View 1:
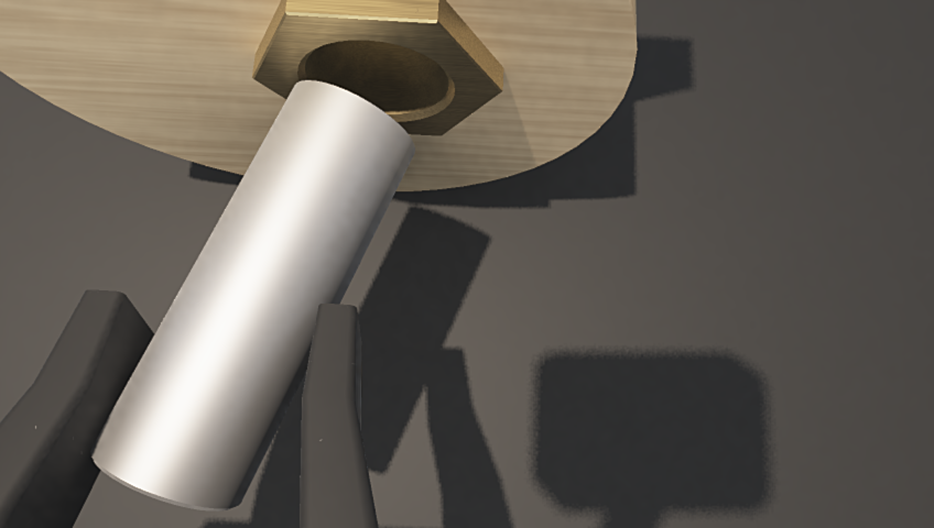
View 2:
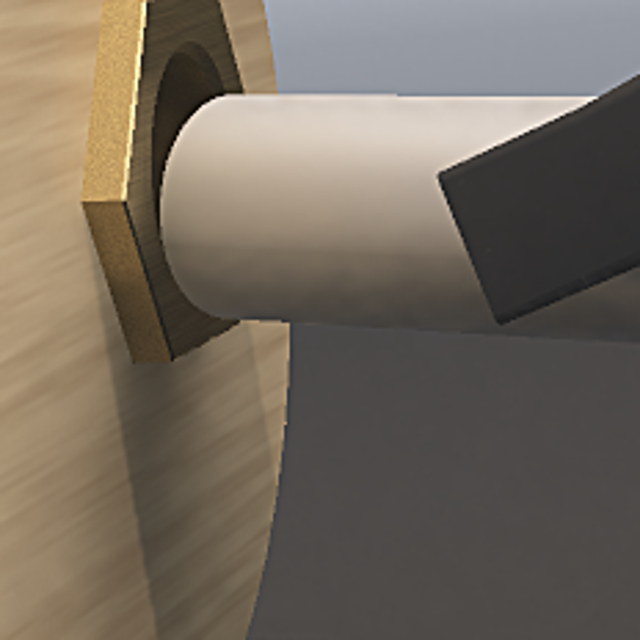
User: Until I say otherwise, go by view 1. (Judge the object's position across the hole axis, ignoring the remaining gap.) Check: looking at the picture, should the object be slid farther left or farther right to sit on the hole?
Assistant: Farther right
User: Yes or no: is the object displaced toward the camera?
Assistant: No
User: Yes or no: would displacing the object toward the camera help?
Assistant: Yes
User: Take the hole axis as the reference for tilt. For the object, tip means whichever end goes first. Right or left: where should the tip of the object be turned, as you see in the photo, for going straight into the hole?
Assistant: left
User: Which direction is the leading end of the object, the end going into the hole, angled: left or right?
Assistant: right
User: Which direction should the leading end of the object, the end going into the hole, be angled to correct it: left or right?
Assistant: left
